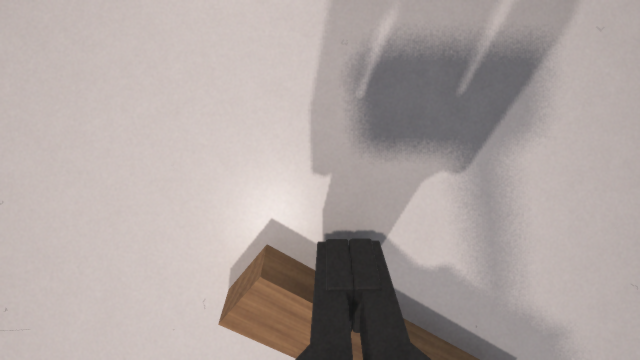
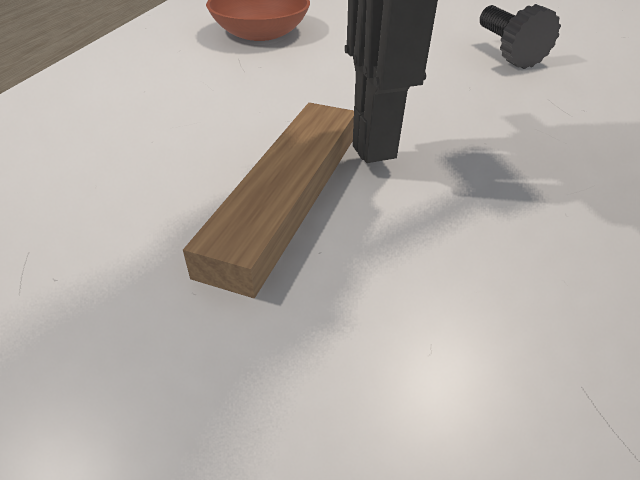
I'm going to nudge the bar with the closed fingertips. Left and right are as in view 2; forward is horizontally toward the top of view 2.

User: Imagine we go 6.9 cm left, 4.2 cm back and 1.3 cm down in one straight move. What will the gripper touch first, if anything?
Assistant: The bar
